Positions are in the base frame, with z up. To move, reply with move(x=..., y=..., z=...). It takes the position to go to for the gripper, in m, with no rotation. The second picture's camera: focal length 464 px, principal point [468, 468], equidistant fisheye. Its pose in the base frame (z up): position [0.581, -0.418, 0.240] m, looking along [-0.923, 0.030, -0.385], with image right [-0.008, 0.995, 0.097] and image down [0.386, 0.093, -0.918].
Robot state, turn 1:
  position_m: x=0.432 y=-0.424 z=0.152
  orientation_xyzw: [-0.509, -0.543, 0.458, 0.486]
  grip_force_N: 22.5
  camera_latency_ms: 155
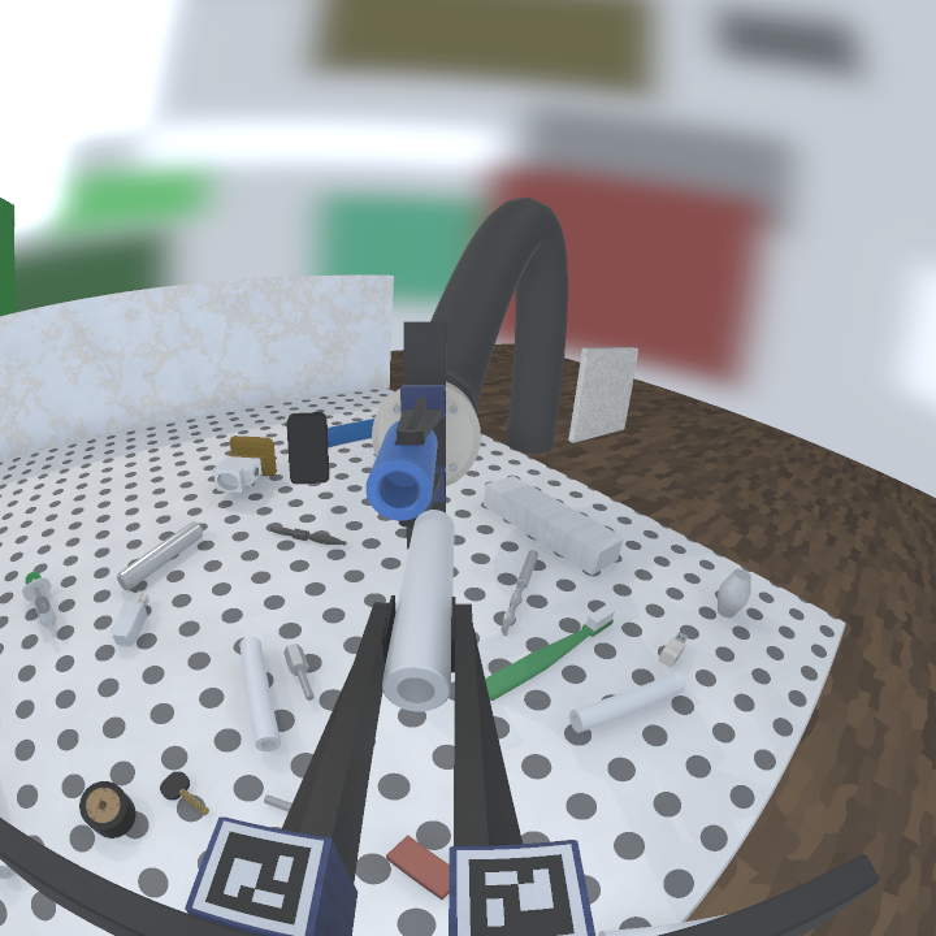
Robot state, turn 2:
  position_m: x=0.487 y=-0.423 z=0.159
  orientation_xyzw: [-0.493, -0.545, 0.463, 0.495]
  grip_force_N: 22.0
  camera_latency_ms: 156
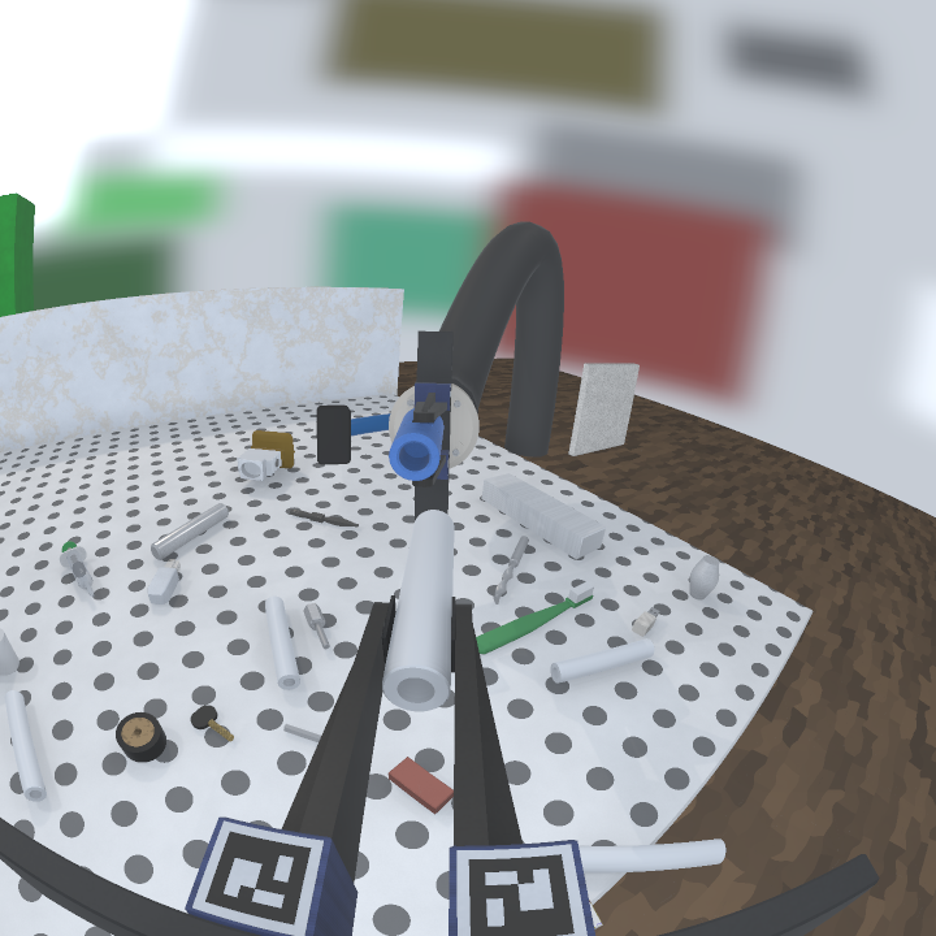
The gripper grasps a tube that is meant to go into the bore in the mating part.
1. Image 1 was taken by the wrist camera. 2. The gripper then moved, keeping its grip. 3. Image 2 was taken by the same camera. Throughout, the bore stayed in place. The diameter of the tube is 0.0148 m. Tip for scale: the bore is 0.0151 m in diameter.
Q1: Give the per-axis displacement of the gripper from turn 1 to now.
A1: x=0.055 y=0.001 z=0.007
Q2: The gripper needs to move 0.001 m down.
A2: move(x=0.487, y=-0.423, z=0.158)
